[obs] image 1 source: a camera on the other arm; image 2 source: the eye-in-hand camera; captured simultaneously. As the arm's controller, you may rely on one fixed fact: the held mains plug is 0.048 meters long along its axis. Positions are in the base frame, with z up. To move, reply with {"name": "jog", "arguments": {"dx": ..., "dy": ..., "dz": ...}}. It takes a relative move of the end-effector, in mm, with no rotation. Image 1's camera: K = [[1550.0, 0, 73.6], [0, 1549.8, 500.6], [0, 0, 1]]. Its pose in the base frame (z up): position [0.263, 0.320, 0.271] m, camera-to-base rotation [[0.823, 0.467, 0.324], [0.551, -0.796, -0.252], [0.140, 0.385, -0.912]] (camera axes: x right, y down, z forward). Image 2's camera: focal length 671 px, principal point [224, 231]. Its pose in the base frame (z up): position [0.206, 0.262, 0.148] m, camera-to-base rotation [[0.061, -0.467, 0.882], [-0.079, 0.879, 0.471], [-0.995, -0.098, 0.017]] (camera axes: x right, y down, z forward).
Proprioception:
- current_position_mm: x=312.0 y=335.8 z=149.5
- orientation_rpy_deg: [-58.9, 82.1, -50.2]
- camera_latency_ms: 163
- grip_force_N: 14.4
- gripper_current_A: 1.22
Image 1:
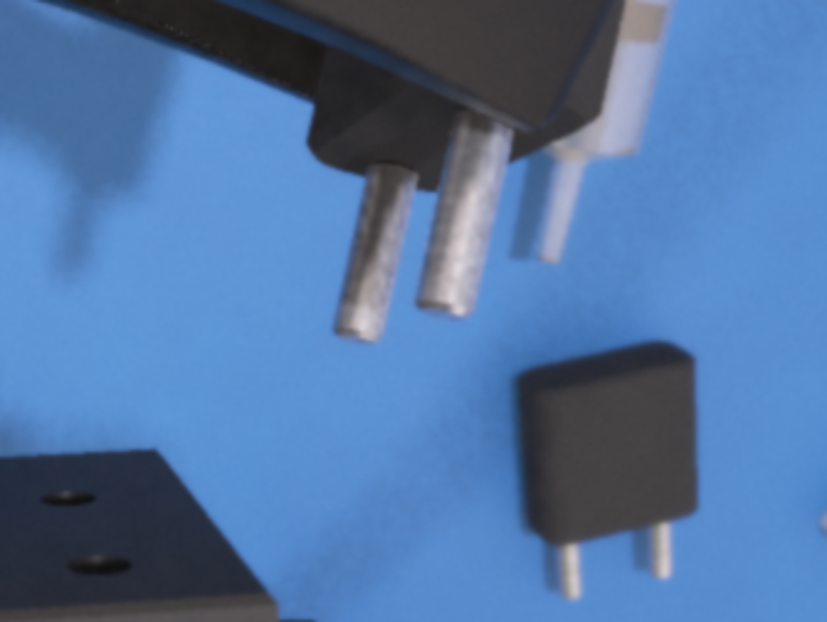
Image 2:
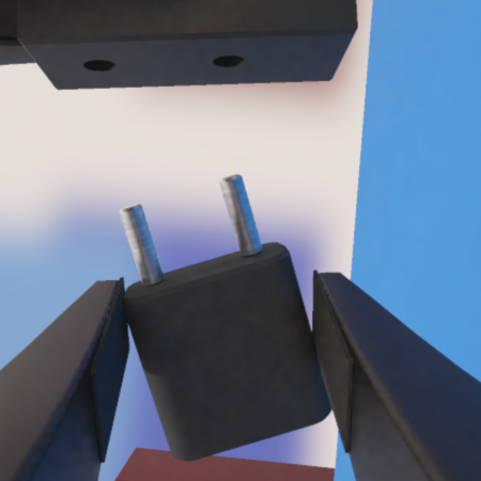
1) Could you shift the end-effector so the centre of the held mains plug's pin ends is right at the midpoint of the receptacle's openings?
{"name": "jog", "arguments": {"dx": -12.6, "dy": -26.3, "dz": 2.0}}
